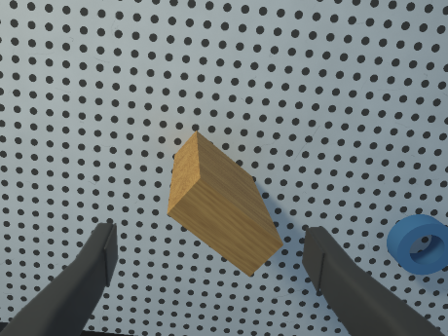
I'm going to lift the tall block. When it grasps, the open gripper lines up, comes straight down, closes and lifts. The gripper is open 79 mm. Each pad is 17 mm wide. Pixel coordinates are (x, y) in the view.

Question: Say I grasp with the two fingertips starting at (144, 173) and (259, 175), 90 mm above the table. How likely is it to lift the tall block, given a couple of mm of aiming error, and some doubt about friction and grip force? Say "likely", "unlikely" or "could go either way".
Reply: unlikely
